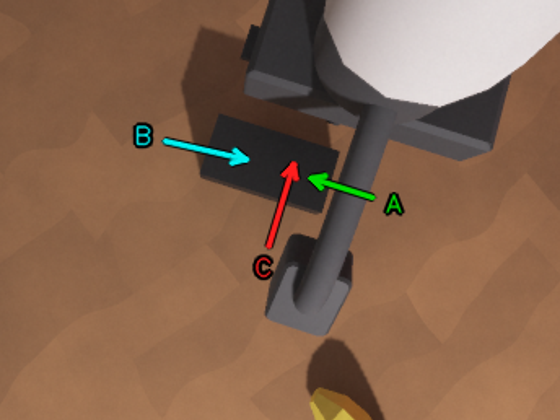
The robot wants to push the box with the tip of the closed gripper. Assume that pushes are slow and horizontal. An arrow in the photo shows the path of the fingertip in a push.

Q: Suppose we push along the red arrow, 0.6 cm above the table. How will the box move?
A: It slides, and turns counterclockwise by about 35° (seen from above).
